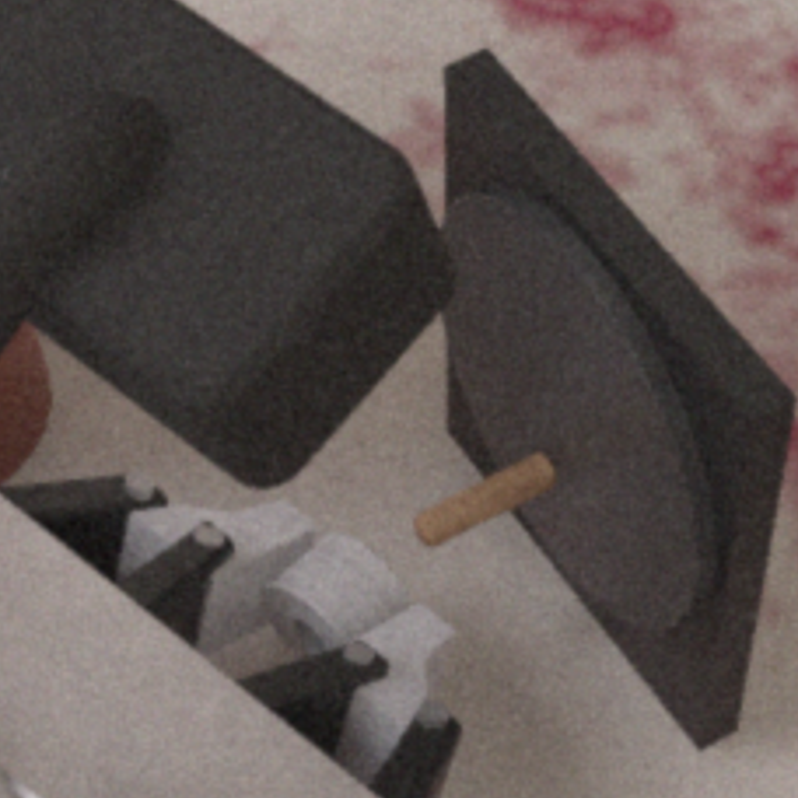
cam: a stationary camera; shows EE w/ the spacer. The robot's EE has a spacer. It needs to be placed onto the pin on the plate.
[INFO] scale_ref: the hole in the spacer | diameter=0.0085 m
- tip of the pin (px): (419,534)
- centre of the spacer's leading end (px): (372,585)
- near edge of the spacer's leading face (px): (395,571)
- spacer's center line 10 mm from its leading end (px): (328,625)
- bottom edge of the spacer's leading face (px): (415,636)
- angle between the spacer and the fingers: 24 degrees
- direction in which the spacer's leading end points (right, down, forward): [0.66, -0.64, 0.39]
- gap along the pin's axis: 0.9 cm
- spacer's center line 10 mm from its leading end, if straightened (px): (318,613)
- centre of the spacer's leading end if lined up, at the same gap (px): (371,558)
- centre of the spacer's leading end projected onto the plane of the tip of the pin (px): (419,561)
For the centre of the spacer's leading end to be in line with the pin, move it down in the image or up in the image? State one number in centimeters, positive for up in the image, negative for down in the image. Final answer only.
0.4
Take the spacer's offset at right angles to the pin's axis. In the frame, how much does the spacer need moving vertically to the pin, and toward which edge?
4 mm, toward the top edge
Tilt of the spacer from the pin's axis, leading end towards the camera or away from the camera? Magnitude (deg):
away, 7 degrees
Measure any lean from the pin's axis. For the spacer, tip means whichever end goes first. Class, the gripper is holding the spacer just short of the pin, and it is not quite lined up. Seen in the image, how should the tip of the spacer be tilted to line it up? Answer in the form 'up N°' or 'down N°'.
down 14°
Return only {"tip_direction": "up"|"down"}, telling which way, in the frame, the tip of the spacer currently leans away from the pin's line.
{"tip_direction": "up"}
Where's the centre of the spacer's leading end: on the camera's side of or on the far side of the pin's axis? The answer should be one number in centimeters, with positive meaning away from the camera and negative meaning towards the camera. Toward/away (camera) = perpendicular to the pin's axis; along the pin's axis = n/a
0.7
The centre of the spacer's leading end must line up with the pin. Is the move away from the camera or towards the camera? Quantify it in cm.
towards, 0.7 cm
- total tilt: 15 degrees
